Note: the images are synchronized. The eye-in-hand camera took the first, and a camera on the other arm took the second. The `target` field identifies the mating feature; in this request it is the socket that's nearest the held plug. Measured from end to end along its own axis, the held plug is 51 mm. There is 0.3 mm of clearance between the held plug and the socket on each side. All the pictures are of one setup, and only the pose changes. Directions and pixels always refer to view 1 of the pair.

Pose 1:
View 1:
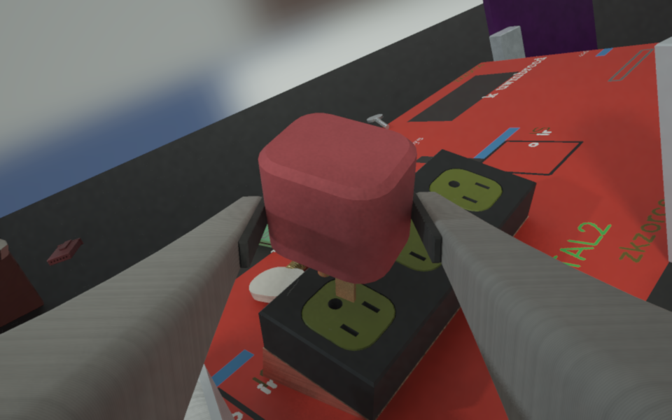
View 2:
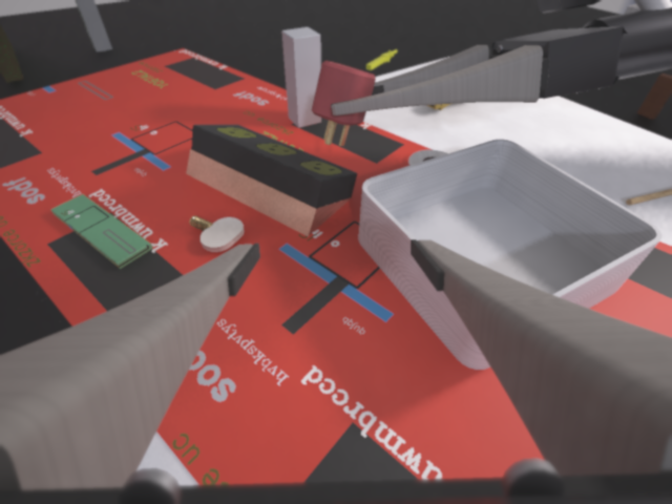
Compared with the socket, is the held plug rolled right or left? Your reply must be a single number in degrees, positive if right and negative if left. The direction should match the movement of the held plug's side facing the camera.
9

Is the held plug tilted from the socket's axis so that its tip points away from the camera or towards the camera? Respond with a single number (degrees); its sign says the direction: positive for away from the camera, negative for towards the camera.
2

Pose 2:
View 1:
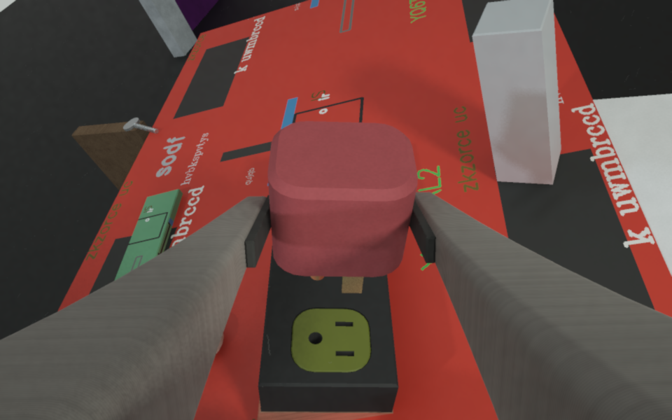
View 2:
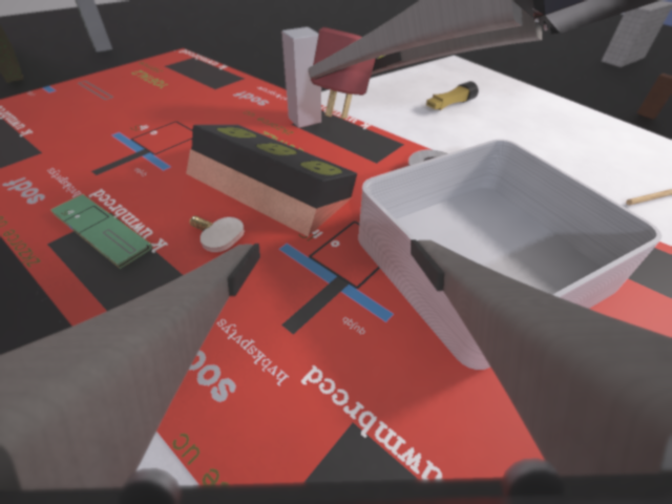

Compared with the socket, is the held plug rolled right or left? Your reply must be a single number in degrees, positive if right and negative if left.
0

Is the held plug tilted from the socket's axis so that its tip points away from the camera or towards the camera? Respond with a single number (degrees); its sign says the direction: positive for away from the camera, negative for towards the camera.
0
